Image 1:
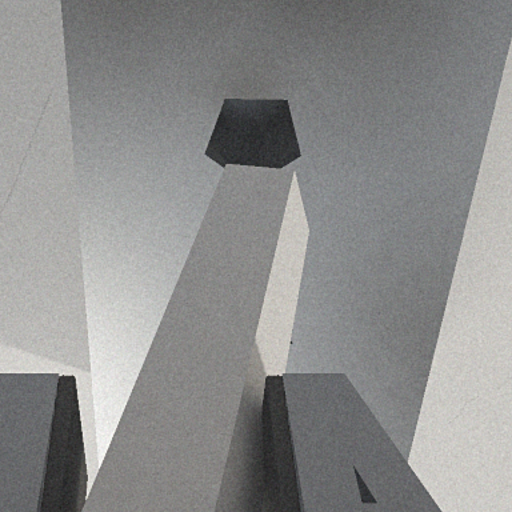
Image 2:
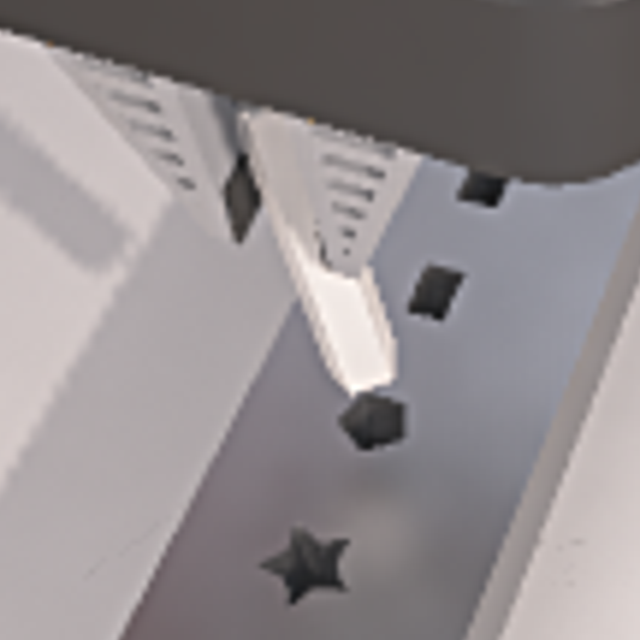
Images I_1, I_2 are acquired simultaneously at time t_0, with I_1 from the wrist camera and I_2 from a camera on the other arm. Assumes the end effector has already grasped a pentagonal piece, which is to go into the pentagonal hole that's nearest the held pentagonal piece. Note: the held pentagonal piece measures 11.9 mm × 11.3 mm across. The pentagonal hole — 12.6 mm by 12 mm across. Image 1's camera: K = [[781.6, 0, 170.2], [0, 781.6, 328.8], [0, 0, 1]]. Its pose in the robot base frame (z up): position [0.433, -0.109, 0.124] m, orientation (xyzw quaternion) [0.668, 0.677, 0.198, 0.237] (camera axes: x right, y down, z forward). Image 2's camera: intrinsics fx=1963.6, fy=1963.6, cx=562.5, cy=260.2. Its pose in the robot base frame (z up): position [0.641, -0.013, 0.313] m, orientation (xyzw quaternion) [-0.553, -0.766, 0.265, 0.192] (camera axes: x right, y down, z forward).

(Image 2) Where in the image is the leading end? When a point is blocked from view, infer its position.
[365, 367]
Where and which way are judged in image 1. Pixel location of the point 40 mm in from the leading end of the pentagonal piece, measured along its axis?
[182, 456]
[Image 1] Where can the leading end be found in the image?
[257, 207]
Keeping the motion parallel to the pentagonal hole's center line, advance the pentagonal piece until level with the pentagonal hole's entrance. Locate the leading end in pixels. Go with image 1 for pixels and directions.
[253, 145]
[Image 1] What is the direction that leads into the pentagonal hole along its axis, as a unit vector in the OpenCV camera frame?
[0.06, -0.59, 0.81]
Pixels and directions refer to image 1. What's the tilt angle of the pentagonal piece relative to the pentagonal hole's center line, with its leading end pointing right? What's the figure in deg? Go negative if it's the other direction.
9
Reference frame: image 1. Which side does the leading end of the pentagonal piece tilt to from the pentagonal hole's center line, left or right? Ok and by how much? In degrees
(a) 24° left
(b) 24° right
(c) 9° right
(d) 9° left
c
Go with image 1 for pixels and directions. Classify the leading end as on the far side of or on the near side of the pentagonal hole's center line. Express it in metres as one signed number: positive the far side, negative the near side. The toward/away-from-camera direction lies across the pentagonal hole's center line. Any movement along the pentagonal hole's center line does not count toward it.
0.001
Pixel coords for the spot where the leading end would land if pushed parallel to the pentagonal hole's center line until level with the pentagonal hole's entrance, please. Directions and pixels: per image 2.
[373, 425]
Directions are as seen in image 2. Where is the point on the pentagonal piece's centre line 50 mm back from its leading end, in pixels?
[288, 157]
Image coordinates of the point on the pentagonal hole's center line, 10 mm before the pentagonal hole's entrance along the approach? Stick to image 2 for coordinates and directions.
[370, 388]
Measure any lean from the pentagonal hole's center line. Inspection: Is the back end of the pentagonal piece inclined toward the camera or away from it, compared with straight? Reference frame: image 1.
The back end is inclined 2° toward the camera.
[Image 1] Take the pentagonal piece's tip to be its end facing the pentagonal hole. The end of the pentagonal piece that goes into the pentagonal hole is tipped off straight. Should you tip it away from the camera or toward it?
toward
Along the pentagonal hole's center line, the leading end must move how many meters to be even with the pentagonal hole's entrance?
0.017 m
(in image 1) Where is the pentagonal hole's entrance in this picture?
[253, 140]
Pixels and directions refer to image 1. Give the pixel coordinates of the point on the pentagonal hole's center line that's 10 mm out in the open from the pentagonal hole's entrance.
[256, 173]
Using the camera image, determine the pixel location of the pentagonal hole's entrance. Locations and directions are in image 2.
[374, 421]
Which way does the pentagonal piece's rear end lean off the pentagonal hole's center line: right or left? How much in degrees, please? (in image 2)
Left, 8°
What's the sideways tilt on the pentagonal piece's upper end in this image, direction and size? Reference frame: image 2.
Left, 8°
